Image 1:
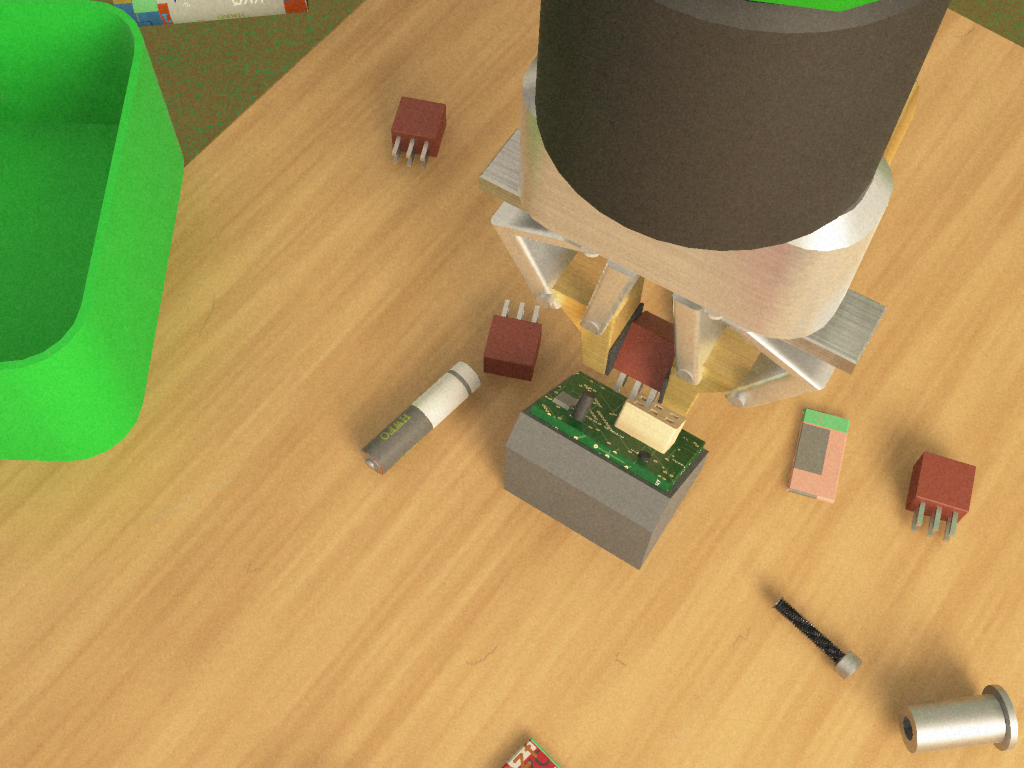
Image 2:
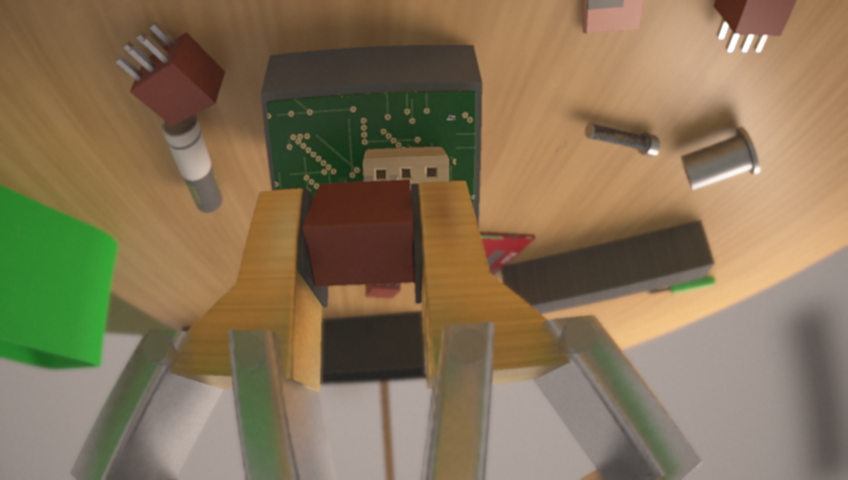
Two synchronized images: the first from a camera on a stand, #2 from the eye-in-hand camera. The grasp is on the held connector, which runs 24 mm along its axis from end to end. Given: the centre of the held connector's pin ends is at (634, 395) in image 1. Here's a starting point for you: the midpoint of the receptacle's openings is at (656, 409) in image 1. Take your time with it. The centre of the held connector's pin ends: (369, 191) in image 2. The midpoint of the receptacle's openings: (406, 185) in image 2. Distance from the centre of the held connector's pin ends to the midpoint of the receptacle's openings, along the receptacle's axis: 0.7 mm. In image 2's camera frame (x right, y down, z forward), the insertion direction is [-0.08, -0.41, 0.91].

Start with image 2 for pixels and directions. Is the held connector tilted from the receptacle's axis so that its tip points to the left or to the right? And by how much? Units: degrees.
right, 1.2 degrees
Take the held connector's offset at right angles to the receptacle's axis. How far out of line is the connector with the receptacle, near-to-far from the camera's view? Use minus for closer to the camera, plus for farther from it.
+1 mm
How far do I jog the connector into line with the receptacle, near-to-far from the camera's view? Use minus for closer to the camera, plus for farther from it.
-1 mm
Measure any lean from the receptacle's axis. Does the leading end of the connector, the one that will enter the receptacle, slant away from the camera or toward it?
toward
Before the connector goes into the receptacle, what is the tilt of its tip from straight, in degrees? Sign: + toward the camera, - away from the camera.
+6.9°
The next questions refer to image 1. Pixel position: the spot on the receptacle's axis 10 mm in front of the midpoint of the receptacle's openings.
(671, 381)
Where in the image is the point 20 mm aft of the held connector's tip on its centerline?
(659, 339)
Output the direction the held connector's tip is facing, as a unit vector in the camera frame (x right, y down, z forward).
[-0.30, 0.81, 0.50]
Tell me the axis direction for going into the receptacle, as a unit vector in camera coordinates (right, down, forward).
[-0.37, 0.84, 0.41]
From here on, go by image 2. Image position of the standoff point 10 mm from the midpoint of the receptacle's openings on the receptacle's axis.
(409, 201)
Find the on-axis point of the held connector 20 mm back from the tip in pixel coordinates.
(362, 243)
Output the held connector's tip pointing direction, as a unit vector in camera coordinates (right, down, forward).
[-0.06, -0.52, 0.85]
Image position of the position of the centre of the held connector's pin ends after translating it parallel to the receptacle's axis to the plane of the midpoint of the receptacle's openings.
(369, 190)
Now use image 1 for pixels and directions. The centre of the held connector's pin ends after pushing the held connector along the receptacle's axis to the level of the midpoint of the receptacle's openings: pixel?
(633, 397)
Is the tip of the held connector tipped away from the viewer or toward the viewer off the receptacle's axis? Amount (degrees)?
away, 6.5 degrees
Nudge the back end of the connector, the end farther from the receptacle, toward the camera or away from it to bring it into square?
Away from it
